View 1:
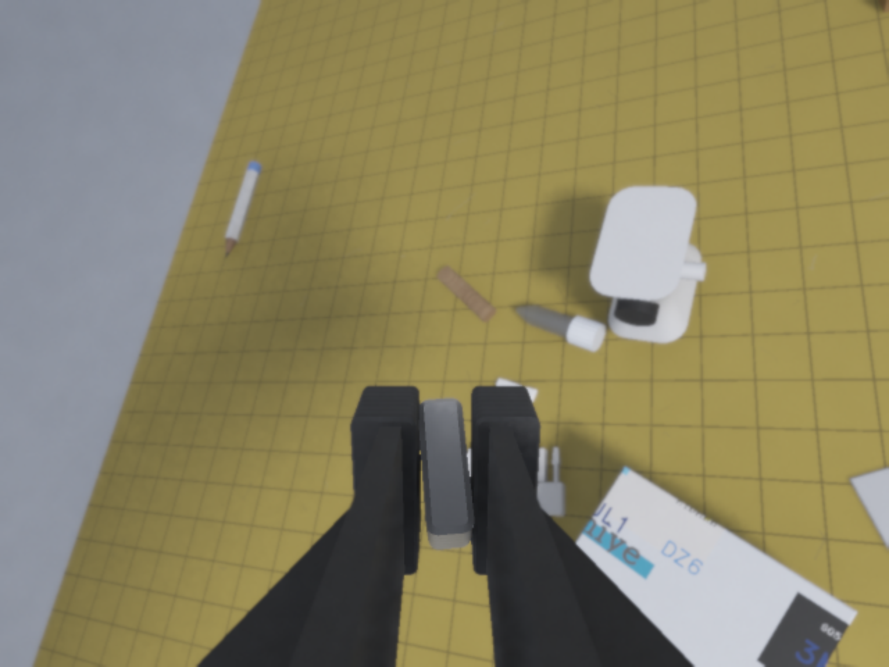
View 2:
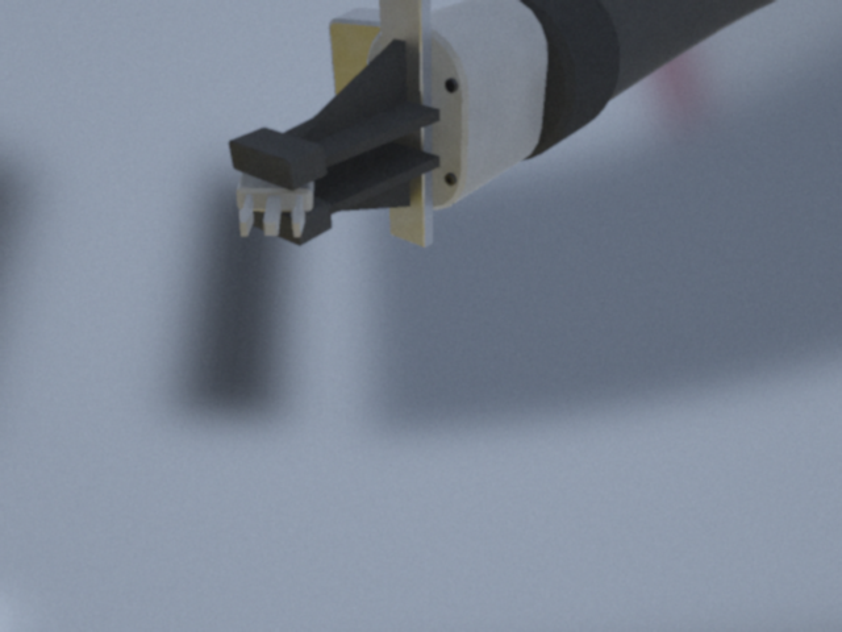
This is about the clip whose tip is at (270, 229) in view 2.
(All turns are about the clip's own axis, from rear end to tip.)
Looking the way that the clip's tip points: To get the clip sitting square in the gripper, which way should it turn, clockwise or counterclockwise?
clockwise
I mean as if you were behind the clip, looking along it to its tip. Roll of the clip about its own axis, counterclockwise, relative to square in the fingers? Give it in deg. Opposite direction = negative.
4.9
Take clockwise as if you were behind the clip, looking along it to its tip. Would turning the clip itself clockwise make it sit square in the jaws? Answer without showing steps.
yes
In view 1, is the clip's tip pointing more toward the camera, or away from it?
away
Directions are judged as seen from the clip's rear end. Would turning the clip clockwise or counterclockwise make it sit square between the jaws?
clockwise
